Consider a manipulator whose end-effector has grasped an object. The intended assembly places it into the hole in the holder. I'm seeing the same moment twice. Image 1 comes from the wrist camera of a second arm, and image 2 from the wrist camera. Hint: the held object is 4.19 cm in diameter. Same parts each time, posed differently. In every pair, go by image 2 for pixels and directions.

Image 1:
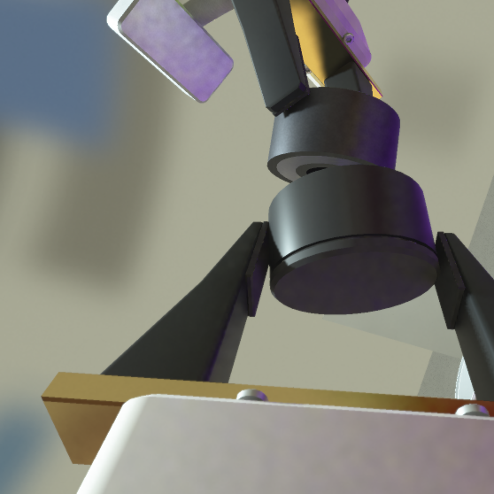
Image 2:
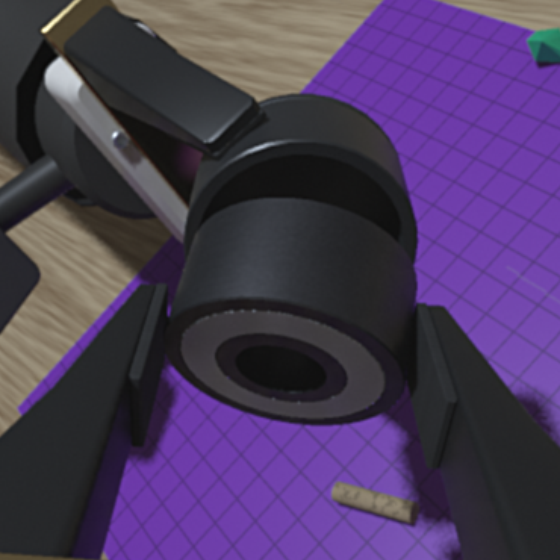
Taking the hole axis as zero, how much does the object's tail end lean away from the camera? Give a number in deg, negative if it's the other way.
20

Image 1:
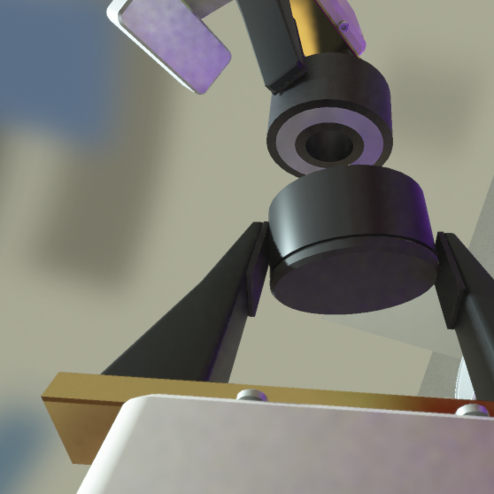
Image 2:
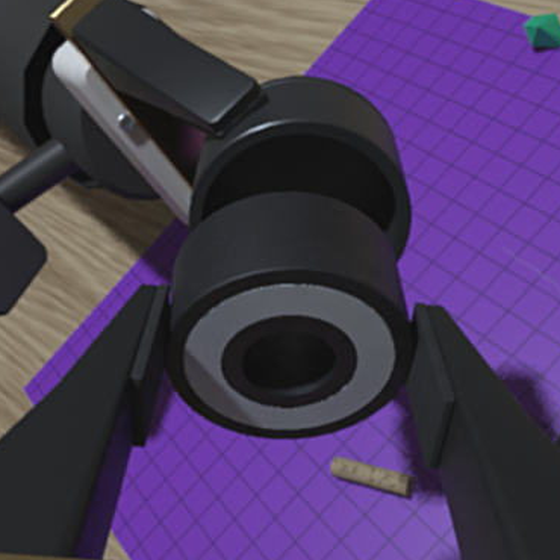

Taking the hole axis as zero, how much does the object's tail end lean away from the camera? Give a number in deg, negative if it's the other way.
6

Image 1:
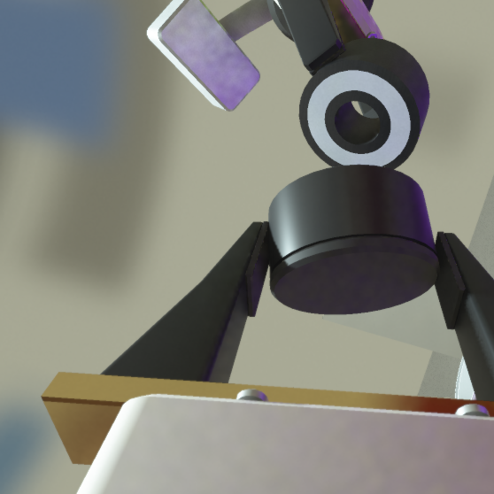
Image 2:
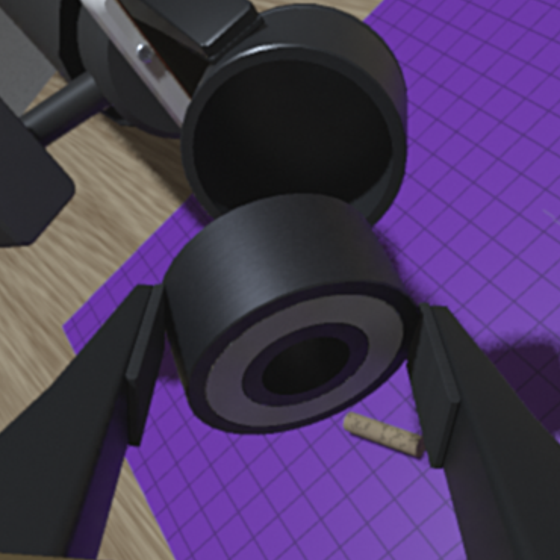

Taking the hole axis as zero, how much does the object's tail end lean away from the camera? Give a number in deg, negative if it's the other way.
6

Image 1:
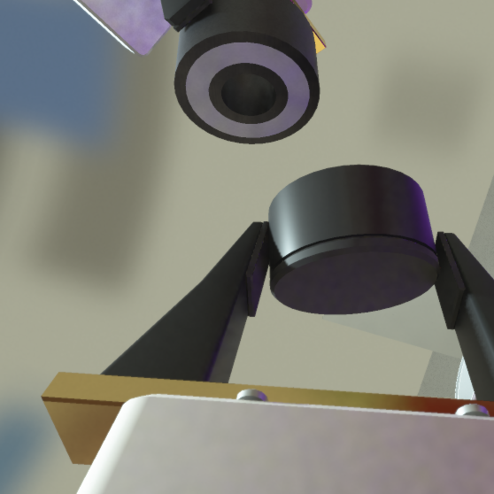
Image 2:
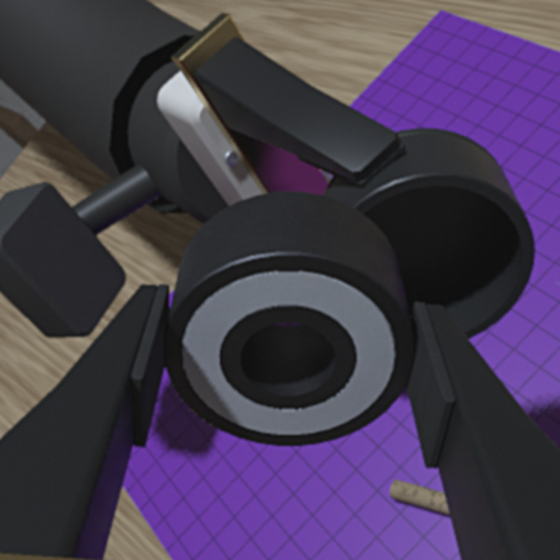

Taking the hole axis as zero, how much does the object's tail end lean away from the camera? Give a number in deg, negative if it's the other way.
0

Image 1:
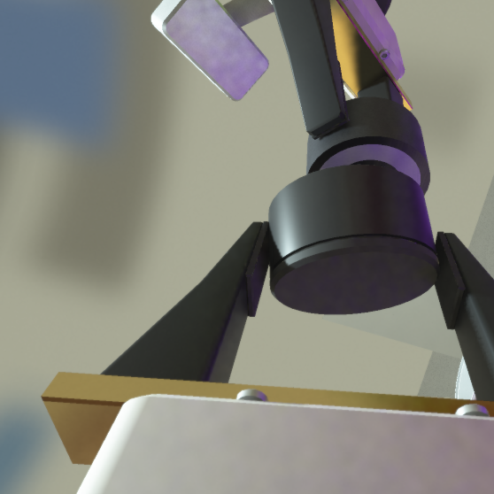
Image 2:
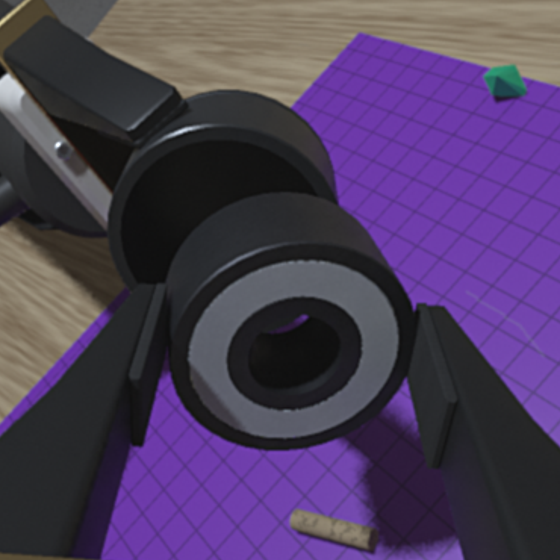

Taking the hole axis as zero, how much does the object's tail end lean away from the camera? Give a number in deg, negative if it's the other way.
-1

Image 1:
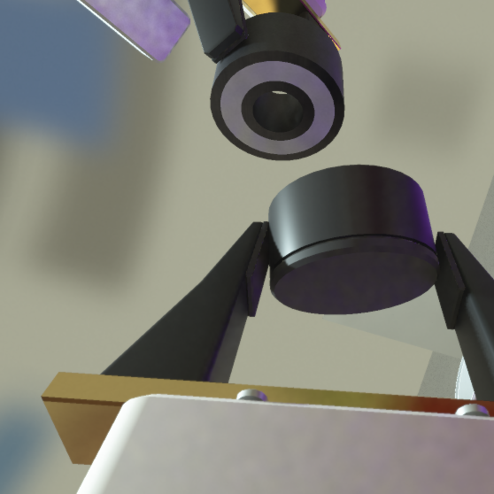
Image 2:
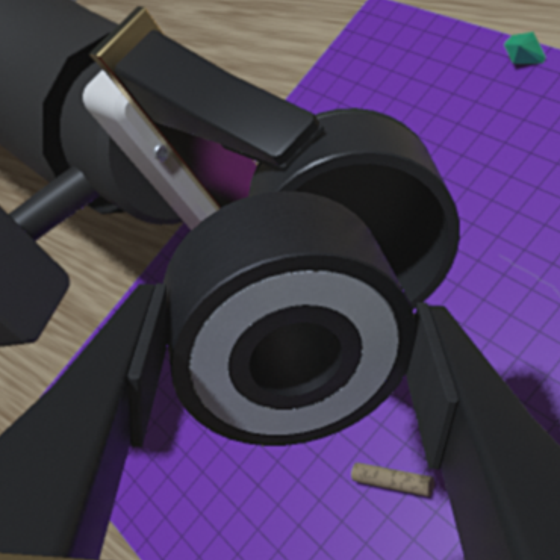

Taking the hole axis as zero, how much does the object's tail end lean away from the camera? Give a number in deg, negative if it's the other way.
2
